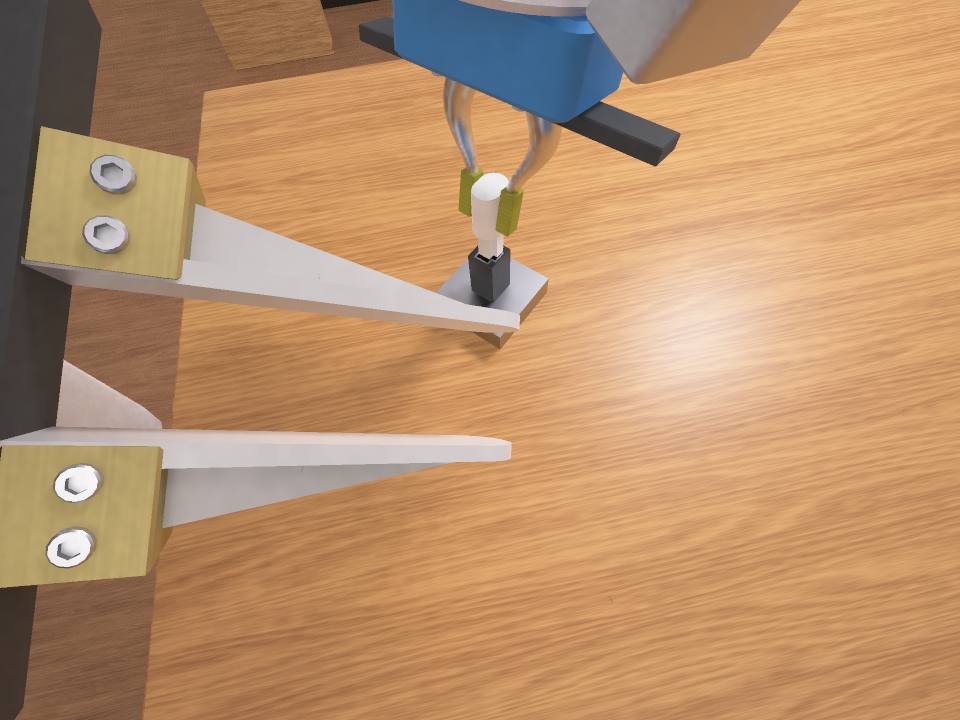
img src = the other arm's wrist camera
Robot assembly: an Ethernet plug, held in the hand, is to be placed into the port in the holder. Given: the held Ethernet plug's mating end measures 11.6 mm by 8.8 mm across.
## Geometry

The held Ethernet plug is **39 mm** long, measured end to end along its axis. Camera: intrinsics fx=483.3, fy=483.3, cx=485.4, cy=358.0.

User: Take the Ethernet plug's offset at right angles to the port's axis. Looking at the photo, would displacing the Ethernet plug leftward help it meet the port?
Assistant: Yes
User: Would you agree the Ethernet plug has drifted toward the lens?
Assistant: Yes
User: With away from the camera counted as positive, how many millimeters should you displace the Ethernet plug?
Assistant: 3.7 mm
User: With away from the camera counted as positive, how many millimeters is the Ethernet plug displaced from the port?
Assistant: -3.7 mm
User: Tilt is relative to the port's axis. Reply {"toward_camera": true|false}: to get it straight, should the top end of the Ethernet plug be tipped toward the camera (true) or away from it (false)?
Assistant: {"toward_camera": true}
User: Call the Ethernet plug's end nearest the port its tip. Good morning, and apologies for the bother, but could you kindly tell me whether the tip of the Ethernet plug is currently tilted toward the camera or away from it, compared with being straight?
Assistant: Toward
